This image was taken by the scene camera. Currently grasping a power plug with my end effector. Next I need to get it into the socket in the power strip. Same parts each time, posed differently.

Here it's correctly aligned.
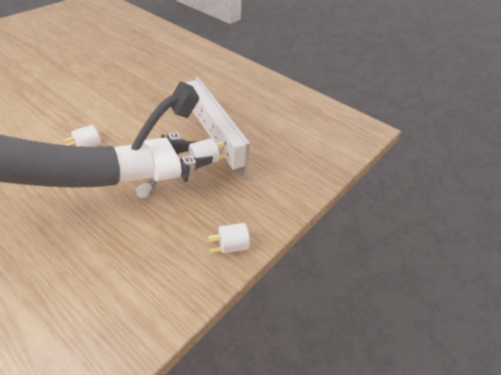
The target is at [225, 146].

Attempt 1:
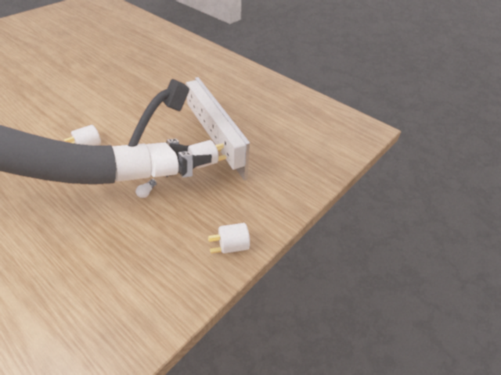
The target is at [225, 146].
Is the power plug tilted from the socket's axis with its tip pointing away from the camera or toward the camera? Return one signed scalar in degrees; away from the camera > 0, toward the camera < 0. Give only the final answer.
0
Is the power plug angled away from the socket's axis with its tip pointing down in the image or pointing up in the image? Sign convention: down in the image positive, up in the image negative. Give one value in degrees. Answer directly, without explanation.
0
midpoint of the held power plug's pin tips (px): [223, 148]

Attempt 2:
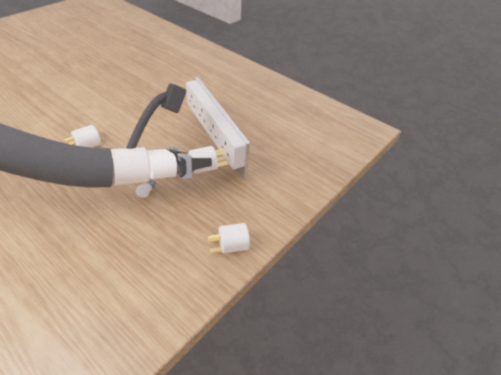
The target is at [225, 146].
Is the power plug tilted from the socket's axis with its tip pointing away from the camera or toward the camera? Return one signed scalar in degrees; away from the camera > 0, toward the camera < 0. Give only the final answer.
-9
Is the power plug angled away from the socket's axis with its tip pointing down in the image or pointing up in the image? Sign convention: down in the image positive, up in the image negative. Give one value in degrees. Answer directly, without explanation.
4
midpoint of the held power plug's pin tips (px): [225, 155]

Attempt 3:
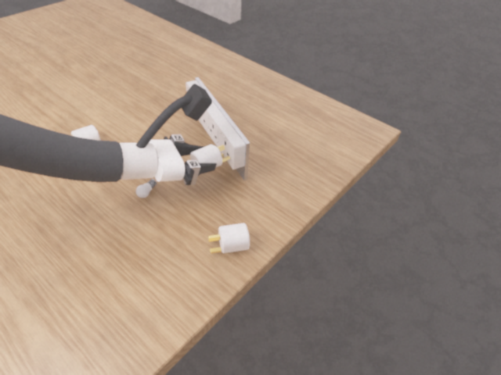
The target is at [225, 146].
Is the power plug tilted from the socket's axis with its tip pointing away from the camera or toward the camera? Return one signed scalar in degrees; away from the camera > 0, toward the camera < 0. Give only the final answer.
6
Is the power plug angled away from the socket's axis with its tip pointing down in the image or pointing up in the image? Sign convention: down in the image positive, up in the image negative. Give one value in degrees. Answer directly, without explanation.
-6
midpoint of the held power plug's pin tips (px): [225, 150]
